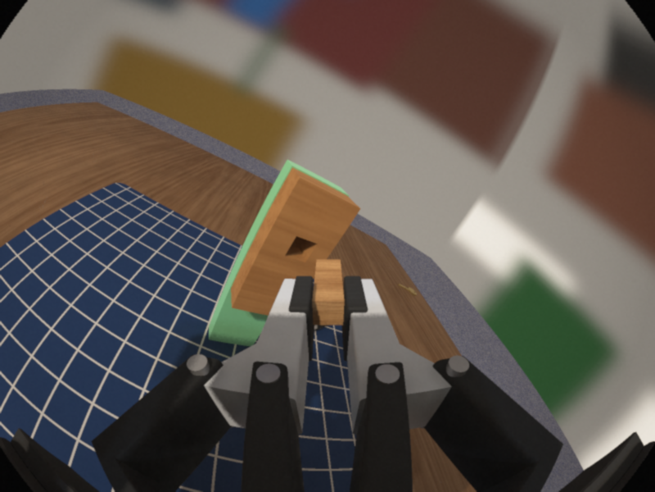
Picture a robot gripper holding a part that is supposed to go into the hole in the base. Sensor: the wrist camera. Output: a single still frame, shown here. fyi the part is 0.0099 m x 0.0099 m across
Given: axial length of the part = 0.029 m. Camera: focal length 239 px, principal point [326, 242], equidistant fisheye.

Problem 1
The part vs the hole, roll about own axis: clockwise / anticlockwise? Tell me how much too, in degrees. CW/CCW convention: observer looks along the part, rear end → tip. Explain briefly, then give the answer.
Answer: Across its tip, its midline runs from [316, 269] to [340, 269]
Matched to the hole, that would run from [318, 264] to [338, 275]
So it's rolled about 31° anticlockwise
=> Anticlockwise, 31°
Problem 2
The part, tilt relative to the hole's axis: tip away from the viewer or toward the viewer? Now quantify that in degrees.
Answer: Away, 18°
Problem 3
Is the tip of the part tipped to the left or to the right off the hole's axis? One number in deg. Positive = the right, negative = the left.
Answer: 14
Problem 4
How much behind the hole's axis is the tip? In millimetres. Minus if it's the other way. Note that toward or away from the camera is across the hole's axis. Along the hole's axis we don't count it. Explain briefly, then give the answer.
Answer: Tip at [328, 269], hole at [301, 249]
Gap along the axis ≈ 13.9 mm
Pushed straight in, it lands at [318, 251]
Its miss has a component of 8.8 px away from the viewer
Scale that way ≈ 1.7 px/mm
Offset = 8.8 / 1.7 = 5.2 mm
=> 5.2
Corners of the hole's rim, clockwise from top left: [296, 236], [317, 243], [305, 262], [284, 255]
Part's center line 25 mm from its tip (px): [328, 306]
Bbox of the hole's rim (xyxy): [284, 236, 317, 262]
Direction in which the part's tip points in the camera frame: [0.01, -0.38, 0.92]
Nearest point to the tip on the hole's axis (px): [309, 269]
